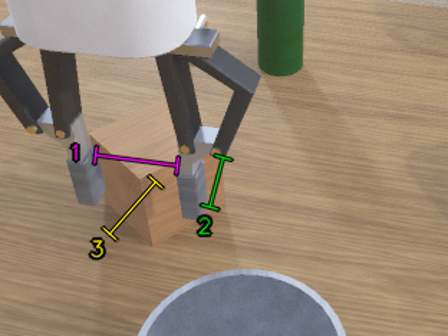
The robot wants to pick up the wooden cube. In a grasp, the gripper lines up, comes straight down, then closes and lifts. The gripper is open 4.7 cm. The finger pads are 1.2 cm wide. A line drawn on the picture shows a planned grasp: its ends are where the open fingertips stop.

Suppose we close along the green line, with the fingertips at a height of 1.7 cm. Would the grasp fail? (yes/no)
yes
